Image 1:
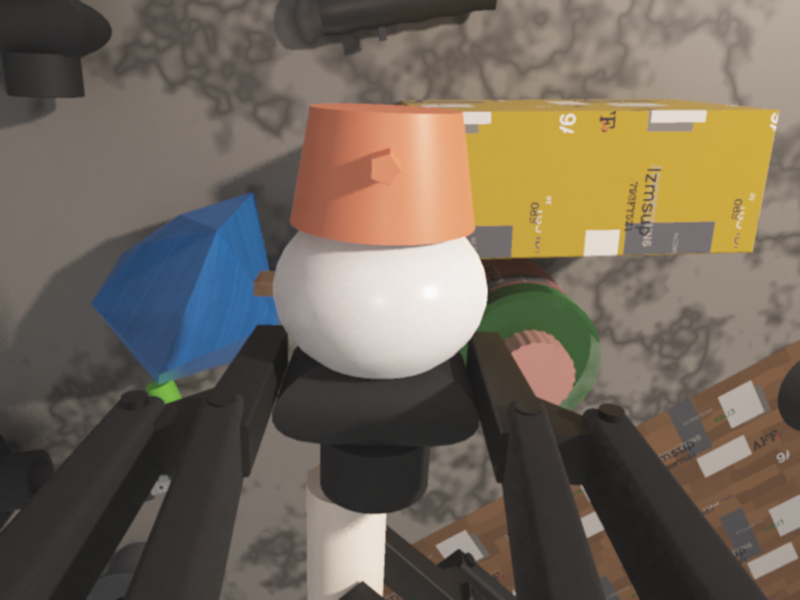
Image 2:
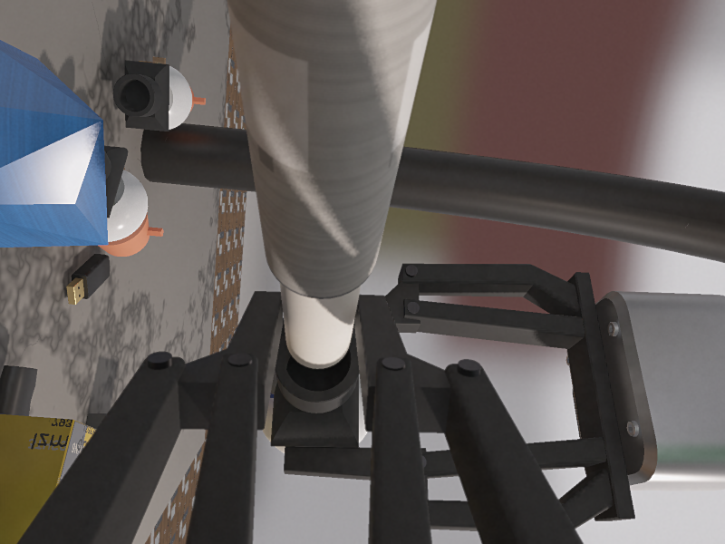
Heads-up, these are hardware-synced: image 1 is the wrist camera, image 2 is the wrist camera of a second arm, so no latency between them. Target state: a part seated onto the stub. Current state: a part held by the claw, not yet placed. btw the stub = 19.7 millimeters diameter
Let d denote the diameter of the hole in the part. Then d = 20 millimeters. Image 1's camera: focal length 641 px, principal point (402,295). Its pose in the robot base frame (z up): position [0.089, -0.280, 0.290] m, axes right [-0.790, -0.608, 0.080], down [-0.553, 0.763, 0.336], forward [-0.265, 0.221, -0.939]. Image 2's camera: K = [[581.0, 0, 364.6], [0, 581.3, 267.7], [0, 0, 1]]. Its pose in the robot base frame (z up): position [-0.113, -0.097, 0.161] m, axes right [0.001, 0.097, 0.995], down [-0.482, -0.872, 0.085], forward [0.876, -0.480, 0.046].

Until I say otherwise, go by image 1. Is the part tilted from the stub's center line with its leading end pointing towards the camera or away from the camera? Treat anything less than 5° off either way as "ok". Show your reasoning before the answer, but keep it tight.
If it were straight, the part would be seen about 55° from end-on
It's seen about 55° from end-on
Its tail end leans 55 - 55 = 0°
Final answer: ok
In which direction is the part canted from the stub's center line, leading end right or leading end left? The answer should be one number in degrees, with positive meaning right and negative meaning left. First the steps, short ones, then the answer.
Leading end at (374,480)
50 mm back along its center line: (380,286)
If it were straight, that would be at (380,286)
The difference has a component of 0.0 px right
At about 4.56 px/mm, that's 0.0 / 4.56 = 0.0 mm
Its tail end leans asin(0.0 / 50) = 0° that way
Final answer: 0
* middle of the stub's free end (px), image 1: (347,479)
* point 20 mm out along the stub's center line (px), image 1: (348,407)
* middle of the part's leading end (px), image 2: (318,358)
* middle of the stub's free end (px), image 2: (318,337)
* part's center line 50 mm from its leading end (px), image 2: (316,397)
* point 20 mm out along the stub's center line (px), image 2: (317,357)
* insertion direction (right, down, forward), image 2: [0.09, -0.44, -0.90]
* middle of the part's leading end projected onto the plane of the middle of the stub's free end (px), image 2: (318,358)
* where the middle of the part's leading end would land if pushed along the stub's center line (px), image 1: (374,480)
